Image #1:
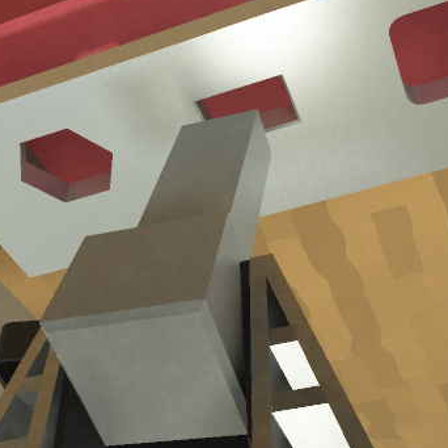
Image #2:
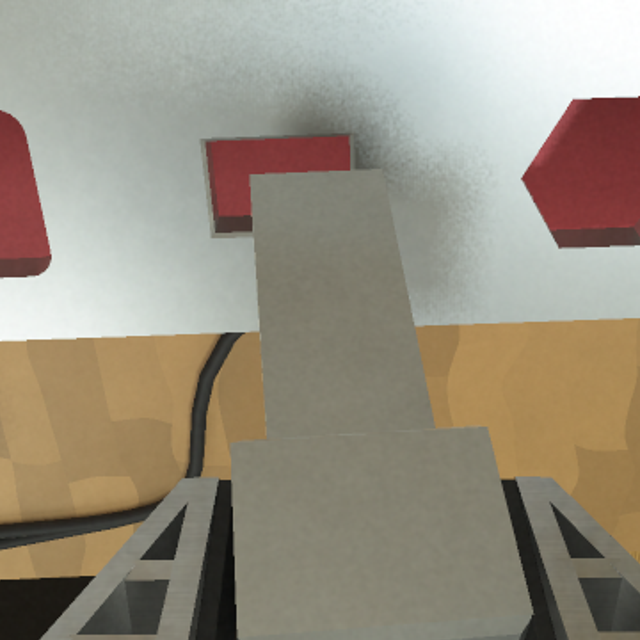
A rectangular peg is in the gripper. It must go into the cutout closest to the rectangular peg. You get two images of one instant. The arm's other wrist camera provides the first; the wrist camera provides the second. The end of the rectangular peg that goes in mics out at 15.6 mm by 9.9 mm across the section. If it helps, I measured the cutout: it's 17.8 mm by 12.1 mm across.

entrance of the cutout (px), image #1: (247, 112)
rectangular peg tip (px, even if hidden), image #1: (227, 137)
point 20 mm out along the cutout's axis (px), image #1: (252, 183)
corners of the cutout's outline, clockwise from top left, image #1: (195, 103), (280, 76), (298, 121), (217, 145)
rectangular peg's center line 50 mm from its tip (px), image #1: (173, 305)
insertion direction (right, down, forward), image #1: [0.00, -0.68, 0.73]
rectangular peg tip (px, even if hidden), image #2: (315, 201)
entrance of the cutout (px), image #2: (280, 187)
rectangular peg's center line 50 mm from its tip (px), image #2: (361, 549)
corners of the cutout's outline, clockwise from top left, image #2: (204, 142), (349, 137), (352, 229), (214, 234)
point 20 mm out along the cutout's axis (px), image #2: (273, 254)
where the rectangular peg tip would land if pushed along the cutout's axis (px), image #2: (316, 184)
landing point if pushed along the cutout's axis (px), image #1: (226, 119)
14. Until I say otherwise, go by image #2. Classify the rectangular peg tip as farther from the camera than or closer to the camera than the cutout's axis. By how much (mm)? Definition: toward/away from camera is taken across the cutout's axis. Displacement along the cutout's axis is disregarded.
closer, 0.7 mm
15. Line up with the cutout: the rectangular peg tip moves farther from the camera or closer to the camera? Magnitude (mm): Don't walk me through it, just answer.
farther, 0.7 mm
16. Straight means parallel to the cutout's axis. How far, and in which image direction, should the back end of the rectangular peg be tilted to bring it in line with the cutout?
6° to the left
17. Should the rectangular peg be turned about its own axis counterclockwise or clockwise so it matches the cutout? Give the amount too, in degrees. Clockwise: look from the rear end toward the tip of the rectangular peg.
counterclockwise, 2°
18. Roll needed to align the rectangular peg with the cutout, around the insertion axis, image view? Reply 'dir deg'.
ccw 2
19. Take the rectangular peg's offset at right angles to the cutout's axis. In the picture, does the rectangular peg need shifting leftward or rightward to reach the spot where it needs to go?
It needs shifting leftward.
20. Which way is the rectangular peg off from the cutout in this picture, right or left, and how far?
Right, 4.5 mm
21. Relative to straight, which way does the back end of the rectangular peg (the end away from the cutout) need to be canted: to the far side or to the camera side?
Camera side
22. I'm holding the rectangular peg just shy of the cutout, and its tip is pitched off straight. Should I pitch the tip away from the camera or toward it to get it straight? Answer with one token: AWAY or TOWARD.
AWAY
